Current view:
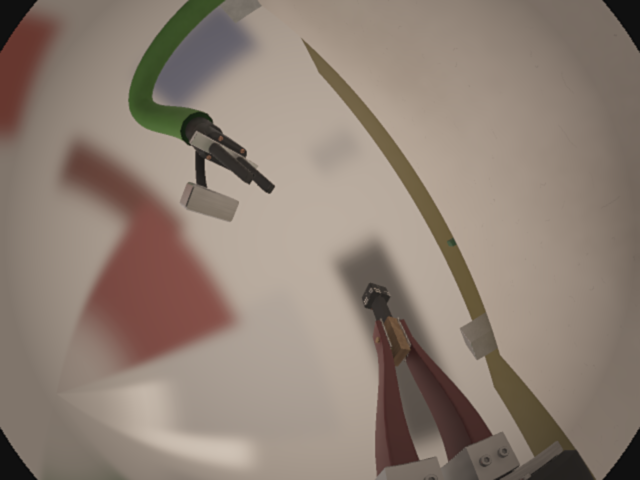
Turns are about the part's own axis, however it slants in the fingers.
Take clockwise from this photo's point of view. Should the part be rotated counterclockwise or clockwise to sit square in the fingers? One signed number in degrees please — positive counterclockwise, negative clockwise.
19
